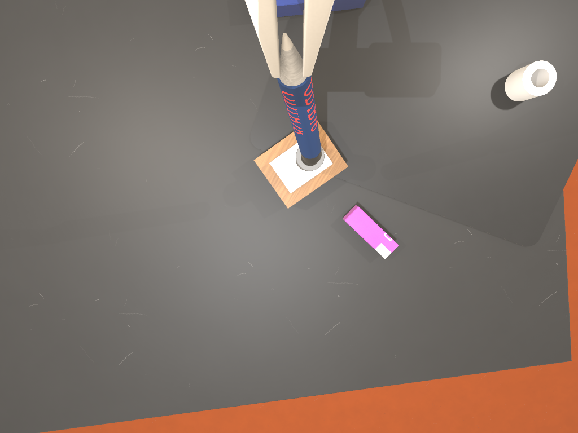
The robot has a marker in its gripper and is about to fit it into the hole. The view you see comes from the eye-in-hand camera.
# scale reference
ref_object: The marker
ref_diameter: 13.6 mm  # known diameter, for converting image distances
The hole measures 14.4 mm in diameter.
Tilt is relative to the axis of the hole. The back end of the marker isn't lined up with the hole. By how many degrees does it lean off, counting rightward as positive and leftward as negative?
-7°
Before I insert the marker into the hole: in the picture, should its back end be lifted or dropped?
Dropped
